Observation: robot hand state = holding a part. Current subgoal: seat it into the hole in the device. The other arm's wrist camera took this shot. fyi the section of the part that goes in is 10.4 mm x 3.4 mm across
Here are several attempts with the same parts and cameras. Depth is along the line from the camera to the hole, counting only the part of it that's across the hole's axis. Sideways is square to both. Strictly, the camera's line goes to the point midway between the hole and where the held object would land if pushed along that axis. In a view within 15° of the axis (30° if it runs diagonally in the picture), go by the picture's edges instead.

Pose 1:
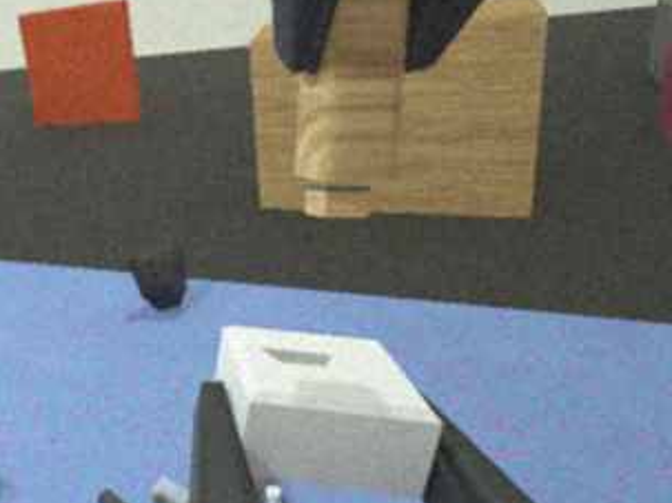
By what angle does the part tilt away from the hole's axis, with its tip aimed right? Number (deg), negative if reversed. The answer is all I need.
+7
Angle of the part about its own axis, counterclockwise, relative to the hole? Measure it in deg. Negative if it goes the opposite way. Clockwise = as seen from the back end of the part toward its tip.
+7
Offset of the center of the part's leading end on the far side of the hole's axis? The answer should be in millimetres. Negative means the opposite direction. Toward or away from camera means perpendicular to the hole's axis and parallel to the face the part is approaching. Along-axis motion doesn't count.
+3

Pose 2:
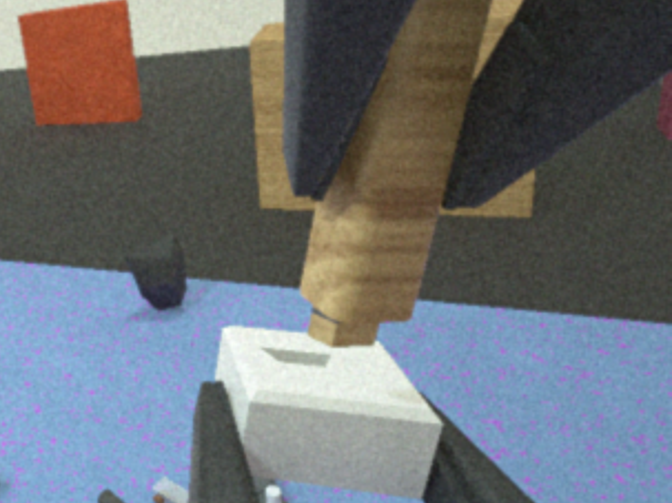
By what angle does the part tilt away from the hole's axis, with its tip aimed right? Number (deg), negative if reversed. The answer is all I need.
0
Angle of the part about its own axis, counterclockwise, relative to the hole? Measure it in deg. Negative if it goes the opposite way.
+16
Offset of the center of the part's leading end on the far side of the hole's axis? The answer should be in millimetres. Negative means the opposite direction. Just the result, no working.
-11

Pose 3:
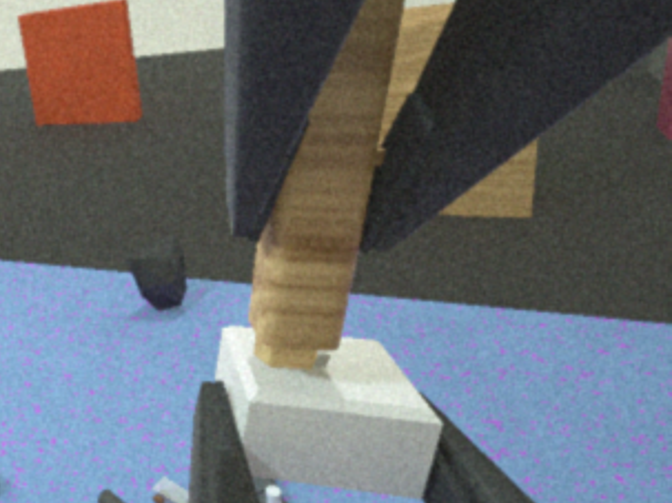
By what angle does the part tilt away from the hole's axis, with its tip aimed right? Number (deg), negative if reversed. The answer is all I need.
+1
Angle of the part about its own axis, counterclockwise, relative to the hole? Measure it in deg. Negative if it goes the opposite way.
+1
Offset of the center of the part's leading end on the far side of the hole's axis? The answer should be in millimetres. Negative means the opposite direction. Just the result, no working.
-3

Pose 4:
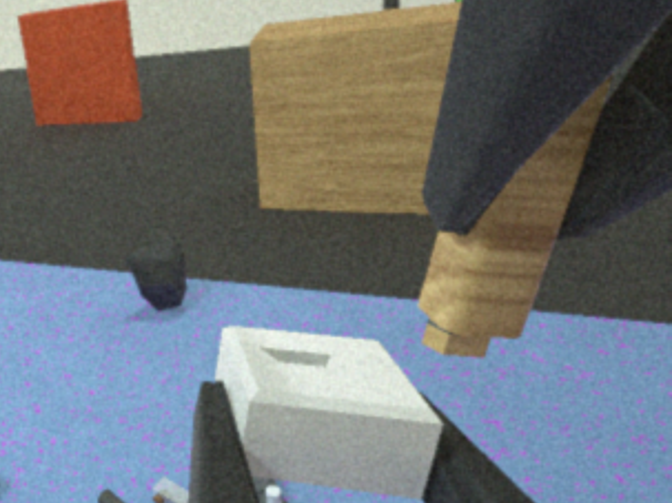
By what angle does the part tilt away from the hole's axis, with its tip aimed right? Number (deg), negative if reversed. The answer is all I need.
-1
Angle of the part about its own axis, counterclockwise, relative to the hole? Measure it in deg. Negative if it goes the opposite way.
+5
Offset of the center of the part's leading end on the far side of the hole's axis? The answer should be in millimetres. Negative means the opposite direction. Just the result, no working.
+18

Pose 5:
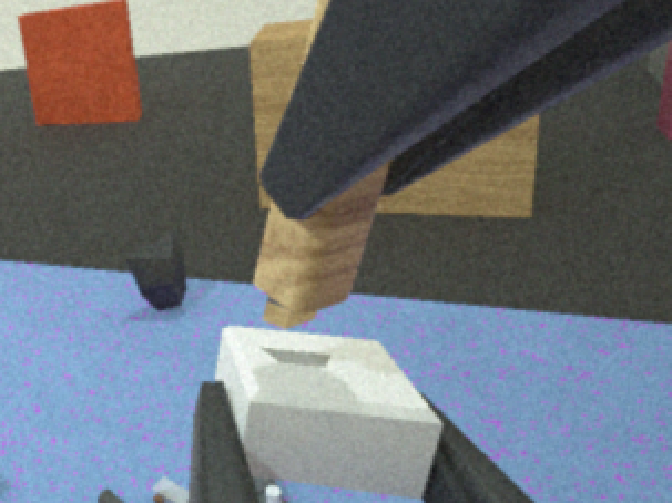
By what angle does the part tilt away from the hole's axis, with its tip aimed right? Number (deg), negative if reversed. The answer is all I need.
-3
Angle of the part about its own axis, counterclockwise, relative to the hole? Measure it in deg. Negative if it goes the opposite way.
+33

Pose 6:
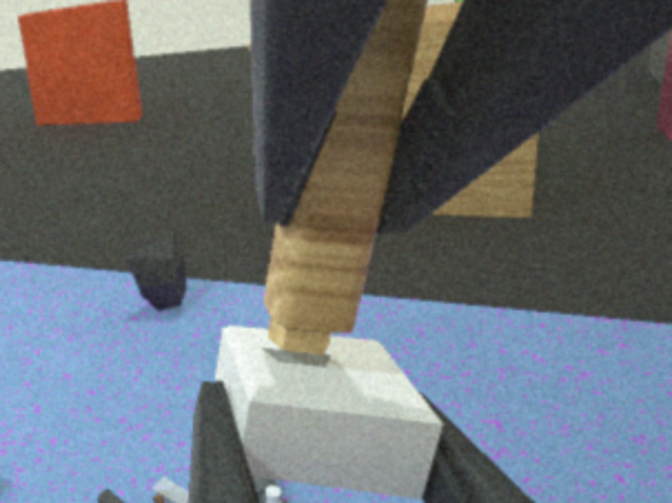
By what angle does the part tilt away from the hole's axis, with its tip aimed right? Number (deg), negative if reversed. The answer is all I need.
0
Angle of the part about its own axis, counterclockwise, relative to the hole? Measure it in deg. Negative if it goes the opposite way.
0
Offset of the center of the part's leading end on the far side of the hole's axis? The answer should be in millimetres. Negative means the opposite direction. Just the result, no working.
0

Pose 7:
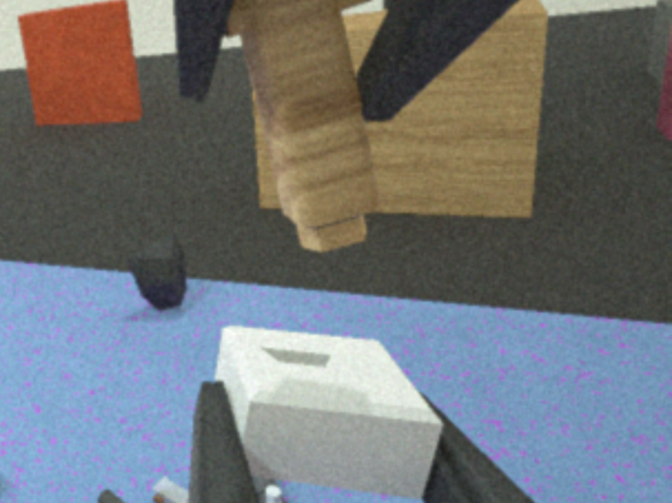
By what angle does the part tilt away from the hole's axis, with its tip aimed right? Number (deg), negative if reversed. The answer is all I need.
+19
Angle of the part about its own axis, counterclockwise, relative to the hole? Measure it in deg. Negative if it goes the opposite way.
+5
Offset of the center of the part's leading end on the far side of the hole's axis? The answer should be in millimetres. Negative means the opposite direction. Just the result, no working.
+2
